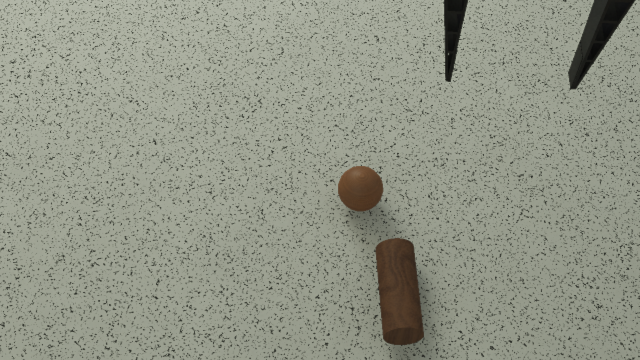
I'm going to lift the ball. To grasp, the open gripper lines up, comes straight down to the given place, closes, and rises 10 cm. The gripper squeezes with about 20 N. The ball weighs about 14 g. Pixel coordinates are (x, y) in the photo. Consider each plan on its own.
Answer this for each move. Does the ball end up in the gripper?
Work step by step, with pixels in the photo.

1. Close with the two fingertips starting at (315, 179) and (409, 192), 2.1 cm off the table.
Way in: clear.
The fingers overlap it by 1.5 cm from their tips.
Width at the pads: 3.4 cm
Once gripped, the pads press on it about 10° from head-on.
Weight: about 14 g
Center of mass: (360, 188), 0.1 cm horizontally from the middle of where it's gripped
The pads can hold that.
Answer: Yes

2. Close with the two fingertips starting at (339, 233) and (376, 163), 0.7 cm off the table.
Way in: clear.
The fingers overlap it by 2.9 cm from their tips.
Width at the pads: 3.5 cm
Once gripped, the pads press on it head-on.
Weight: about 14 g
Center of mass: (360, 188), 0.1 cm horizontally from the middle of where it's gripped
The pads can hold that.
Answer: Yes

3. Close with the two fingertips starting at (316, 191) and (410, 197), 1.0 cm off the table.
Way in: clear.
The fingers overlap it by 2.6 cm from their tips.
Width at the pads: 3.5 cm
Once gripped, the pads press on it head-on.
Weight: about 14 g
Center of mass: (360, 188), 0.0 cm horizontally from the middle of where it's gripped
The pads can hold that.
Answer: Yes
